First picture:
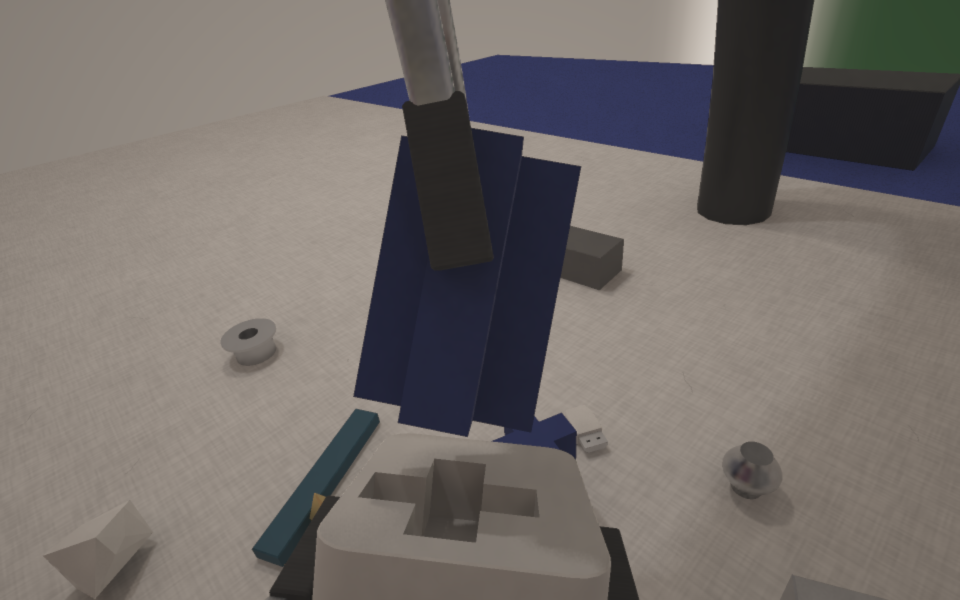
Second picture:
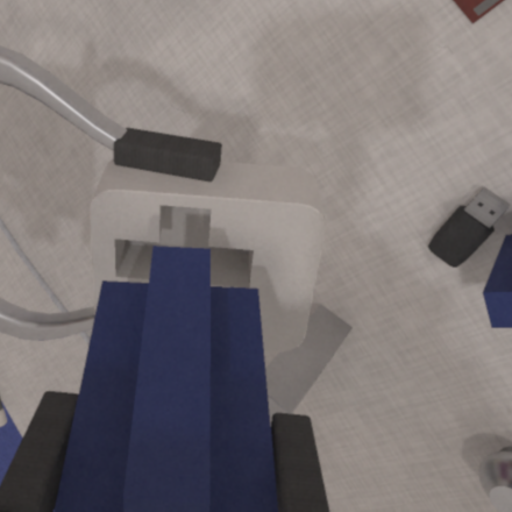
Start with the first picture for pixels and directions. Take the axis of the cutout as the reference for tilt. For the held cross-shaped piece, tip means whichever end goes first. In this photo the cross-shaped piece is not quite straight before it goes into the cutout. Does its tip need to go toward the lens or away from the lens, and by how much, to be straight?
Away from the lens, 2°
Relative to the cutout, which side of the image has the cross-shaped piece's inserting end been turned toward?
Left
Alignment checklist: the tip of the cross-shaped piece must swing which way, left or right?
right
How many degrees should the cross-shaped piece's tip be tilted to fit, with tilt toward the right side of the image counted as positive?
6°
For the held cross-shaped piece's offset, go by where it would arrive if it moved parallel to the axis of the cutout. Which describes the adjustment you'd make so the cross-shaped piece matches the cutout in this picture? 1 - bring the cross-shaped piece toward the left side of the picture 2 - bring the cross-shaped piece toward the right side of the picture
2
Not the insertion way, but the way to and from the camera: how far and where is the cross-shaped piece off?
0.9 mm too far from the camera
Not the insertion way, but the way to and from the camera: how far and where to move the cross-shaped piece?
0.9 mm closer to the camera
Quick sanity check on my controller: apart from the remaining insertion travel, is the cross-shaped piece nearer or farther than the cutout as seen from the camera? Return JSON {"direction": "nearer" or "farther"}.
{"direction": "farther"}
